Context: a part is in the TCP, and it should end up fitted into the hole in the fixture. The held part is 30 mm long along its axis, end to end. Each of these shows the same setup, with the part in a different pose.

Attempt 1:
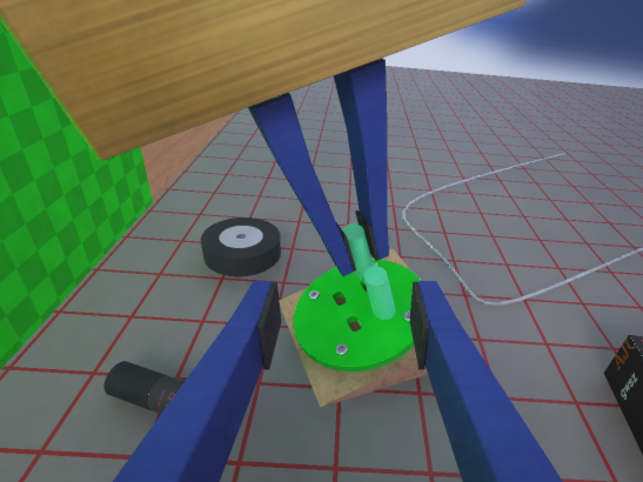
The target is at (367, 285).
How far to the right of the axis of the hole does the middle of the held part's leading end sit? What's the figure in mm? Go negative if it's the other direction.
0
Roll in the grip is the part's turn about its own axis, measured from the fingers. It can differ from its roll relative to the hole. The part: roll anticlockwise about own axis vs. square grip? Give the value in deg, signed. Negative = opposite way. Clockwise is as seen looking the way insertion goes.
0
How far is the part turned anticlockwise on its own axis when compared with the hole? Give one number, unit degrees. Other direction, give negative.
0
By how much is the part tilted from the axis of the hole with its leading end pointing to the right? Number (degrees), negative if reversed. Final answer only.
0
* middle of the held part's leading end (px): (365, 278)
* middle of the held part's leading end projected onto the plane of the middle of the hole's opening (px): (367, 285)

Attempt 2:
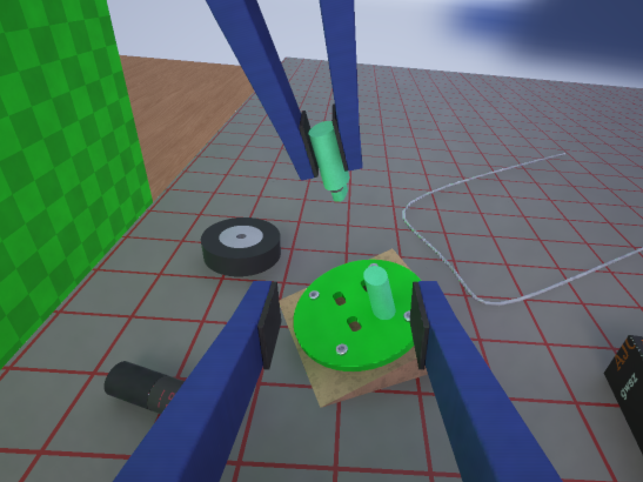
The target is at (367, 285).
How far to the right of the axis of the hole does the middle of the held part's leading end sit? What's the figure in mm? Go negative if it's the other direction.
-1
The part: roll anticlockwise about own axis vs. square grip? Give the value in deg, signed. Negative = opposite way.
-16
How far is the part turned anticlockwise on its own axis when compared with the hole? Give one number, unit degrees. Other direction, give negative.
-38
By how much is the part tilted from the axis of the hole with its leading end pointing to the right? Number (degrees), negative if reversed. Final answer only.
0
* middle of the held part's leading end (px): (340, 195)
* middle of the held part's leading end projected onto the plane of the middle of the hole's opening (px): (365, 284)

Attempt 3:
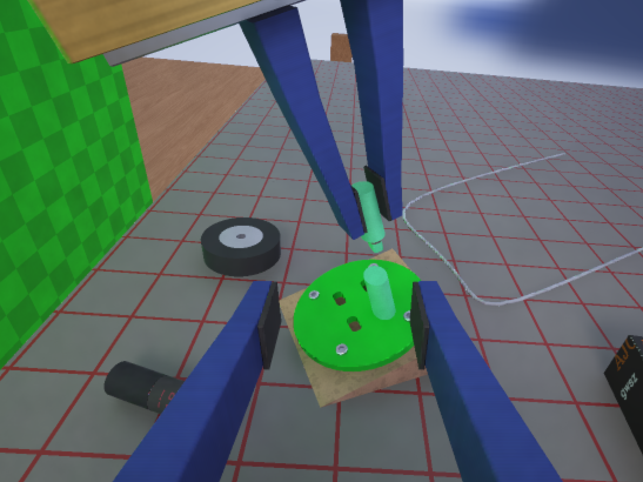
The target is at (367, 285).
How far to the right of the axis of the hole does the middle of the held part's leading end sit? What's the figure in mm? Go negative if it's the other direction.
9
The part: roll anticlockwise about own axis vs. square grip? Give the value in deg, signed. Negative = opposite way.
-8
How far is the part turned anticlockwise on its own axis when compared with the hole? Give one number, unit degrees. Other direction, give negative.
-3
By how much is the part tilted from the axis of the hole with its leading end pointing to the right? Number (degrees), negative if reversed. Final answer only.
1
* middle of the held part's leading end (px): (376, 247)
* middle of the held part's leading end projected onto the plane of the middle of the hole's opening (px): (385, 289)

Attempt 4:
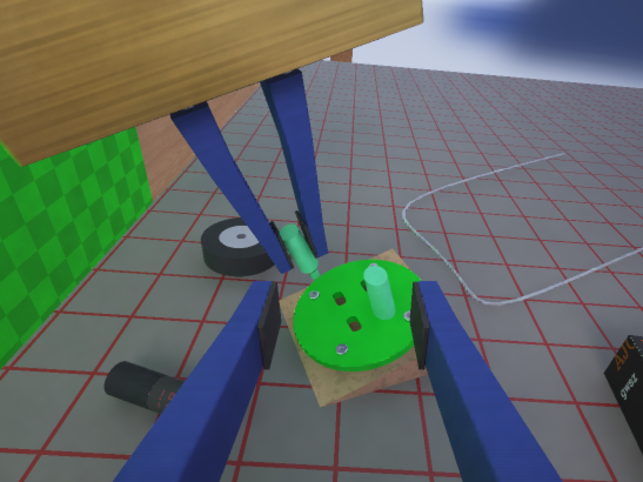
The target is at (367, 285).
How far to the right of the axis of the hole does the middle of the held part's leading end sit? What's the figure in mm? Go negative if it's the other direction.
-25
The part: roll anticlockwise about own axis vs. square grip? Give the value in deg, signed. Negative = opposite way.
0
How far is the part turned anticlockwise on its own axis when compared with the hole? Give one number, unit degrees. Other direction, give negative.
0
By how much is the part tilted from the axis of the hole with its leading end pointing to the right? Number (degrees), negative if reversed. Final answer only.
8
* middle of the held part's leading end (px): (314, 273)
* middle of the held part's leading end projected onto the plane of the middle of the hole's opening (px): (316, 280)

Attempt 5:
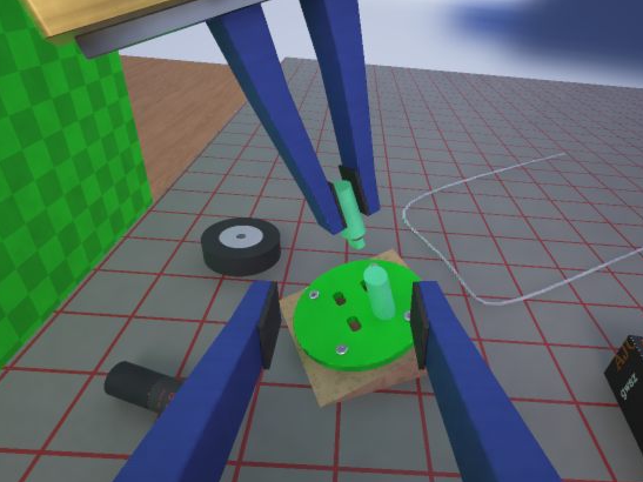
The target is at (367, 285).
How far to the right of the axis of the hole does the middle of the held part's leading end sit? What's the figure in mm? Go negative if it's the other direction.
0
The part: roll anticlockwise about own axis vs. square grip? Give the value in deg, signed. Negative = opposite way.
0
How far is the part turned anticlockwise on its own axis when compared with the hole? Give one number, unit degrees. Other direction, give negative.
10
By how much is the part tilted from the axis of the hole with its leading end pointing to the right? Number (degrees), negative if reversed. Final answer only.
2
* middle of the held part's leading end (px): (357, 244)
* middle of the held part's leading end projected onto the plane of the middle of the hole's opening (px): (368, 287)
